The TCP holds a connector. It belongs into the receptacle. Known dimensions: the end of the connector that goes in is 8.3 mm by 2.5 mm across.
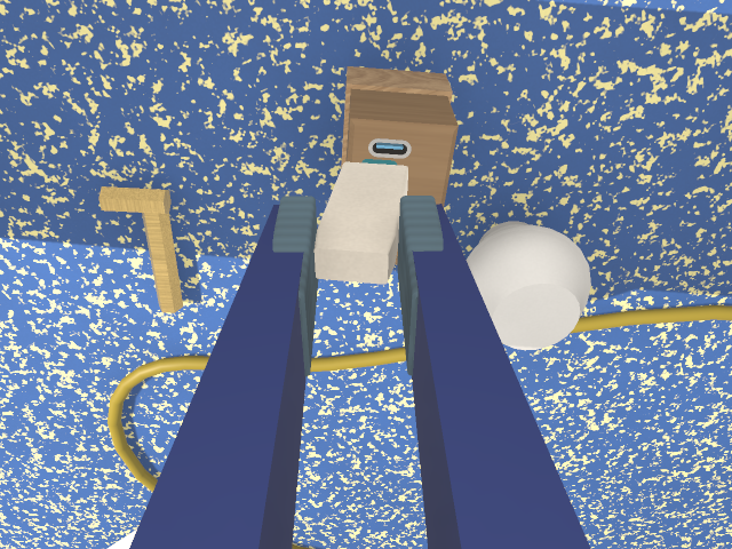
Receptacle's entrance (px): (389, 148)
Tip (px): (379, 164)
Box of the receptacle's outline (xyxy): [372, 142, 407, 154]
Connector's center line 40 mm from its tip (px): (352, 262)
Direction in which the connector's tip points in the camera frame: [0.14, -0.58, 0.80]
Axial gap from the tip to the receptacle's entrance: 12.3 mm
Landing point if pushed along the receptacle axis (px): (377, 142)
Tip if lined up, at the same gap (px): (392, 170)

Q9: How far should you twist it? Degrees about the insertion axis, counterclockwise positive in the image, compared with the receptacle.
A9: -4

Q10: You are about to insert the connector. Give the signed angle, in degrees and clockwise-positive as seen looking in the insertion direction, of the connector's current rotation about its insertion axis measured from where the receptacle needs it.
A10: -4°

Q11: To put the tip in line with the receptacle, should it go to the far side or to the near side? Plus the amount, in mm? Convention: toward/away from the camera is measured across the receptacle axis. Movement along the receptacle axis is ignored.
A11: Far side, 2.0 mm

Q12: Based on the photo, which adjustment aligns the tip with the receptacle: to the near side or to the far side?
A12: Far side

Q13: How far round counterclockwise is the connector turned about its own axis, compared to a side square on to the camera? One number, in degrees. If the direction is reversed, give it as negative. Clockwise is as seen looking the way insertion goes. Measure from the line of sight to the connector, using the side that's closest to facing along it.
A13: 13

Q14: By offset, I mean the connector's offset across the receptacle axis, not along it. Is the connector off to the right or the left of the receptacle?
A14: It's off to the left.

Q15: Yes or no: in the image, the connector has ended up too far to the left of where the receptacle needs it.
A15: Yes

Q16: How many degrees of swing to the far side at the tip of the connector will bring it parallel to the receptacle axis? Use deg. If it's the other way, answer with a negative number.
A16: -1

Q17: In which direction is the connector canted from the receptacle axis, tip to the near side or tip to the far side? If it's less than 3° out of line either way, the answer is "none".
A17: none
